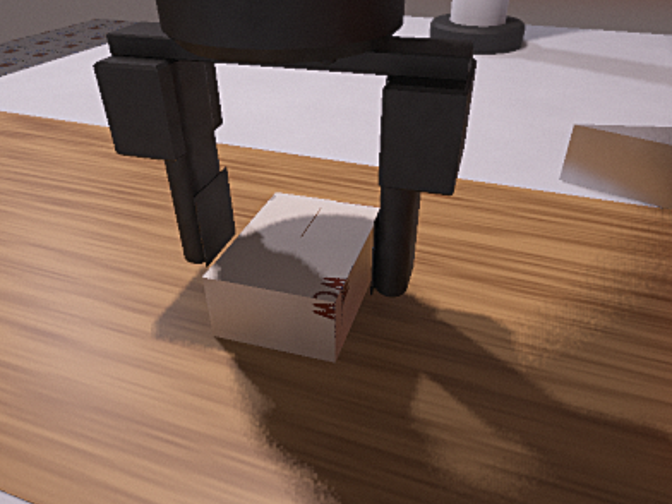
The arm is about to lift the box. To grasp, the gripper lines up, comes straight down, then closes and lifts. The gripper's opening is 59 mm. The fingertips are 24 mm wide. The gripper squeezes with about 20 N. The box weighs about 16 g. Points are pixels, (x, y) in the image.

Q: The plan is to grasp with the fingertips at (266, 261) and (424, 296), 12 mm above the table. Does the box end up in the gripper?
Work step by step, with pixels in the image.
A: Way in: a finger hits the box at (246, 250).
Answer: No
